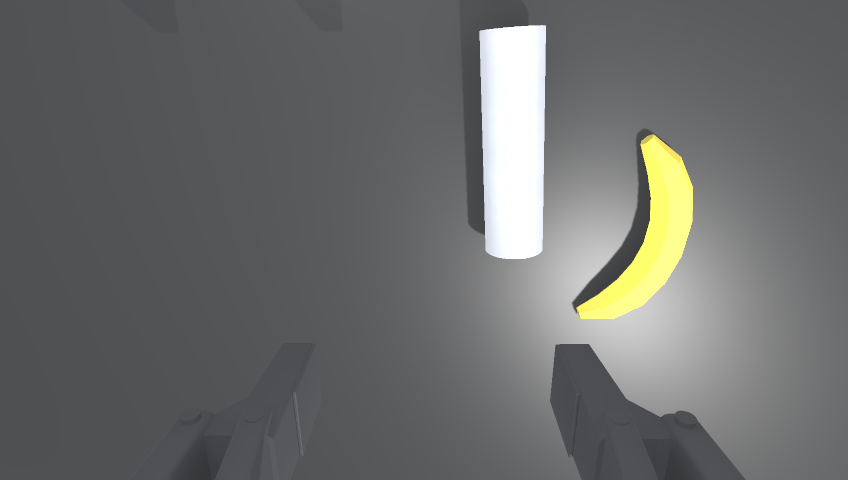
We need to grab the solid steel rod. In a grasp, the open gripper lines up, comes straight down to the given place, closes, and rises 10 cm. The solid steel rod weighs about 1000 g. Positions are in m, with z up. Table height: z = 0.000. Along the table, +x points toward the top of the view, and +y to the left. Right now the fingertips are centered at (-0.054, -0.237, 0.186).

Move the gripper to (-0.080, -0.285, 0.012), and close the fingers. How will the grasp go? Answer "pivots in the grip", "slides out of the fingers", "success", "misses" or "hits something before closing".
pivots in the grip
